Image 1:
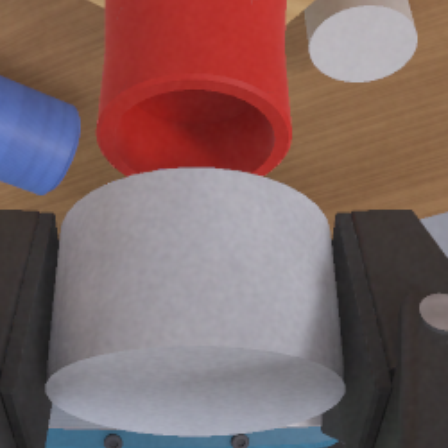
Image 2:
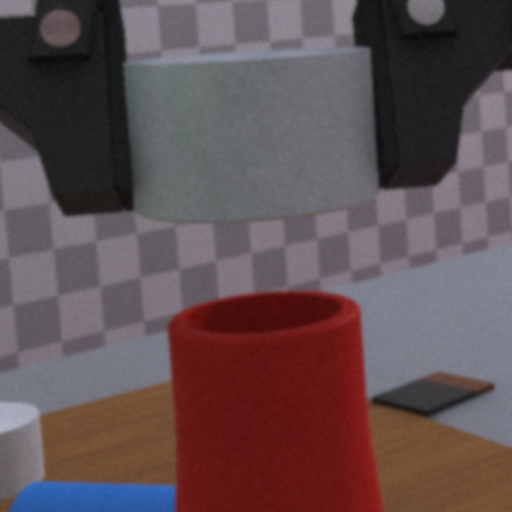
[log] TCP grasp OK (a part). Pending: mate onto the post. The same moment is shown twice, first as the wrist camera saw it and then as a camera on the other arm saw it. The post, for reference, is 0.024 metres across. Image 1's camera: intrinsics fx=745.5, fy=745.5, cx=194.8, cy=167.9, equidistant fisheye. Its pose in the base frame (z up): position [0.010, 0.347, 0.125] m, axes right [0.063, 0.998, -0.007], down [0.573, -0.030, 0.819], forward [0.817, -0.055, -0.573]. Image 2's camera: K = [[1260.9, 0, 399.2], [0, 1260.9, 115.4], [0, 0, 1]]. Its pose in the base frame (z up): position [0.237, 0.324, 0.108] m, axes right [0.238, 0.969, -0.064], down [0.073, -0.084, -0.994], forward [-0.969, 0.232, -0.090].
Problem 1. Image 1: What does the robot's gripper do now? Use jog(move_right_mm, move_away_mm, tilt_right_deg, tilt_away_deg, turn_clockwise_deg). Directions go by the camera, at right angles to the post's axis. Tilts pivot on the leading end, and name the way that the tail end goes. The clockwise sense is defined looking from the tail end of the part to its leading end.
jog(-0.2, 0.0, 0, 0, 0)
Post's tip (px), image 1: (194, 142)
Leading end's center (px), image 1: (195, 243)
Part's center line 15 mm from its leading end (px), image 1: (195, 370)
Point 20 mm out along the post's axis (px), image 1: (192, 291)
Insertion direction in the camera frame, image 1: [0.01, -0.82, 0.57]
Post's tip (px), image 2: (264, 312)
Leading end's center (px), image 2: (258, 201)
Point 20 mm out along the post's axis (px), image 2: (252, 153)
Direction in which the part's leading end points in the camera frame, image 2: [0.06, 0.99, 0.09]
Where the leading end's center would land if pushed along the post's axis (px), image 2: (266, 312)
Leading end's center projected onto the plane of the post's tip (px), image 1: (196, 142)
